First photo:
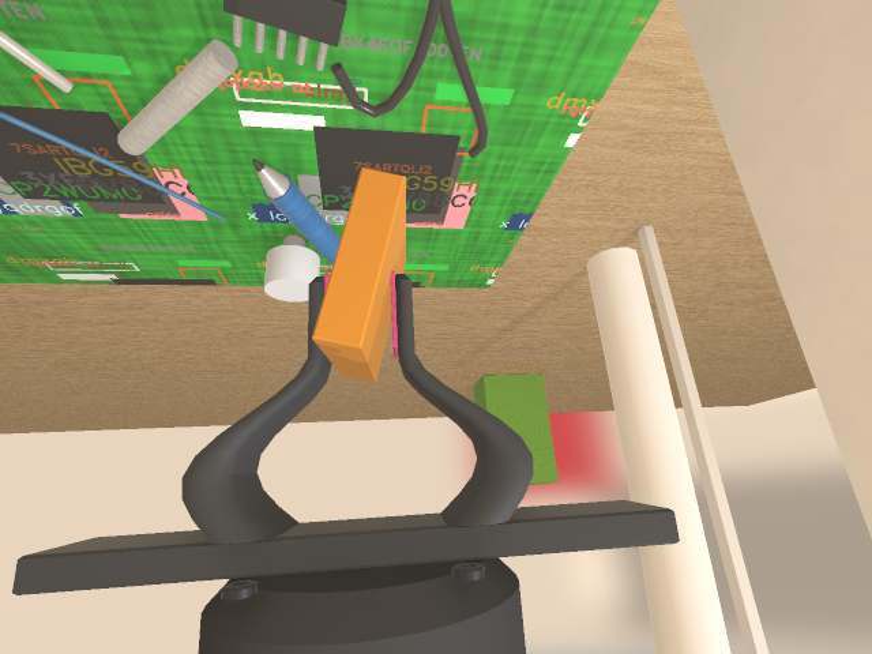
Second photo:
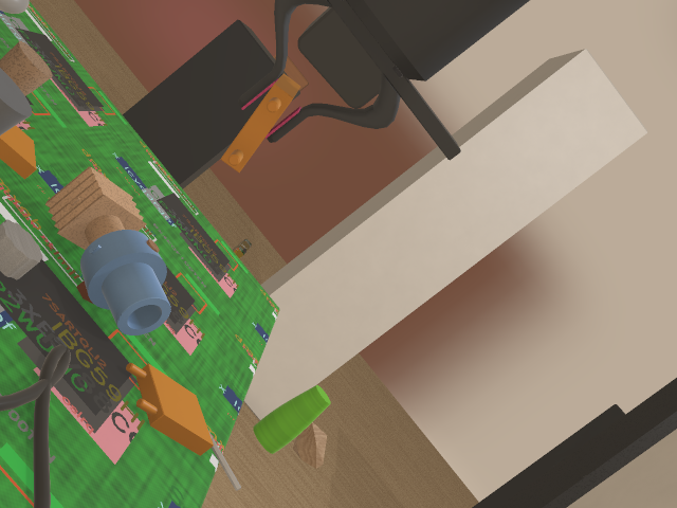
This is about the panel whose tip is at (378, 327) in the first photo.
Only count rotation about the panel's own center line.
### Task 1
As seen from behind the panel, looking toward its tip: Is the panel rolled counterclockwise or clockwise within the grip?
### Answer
clockwise

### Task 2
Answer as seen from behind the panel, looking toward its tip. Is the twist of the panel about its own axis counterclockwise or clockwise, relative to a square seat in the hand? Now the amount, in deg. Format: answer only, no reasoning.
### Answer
clockwise, 15°

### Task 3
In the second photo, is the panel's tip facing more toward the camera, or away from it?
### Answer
toward

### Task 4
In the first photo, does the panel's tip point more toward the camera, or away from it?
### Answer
away
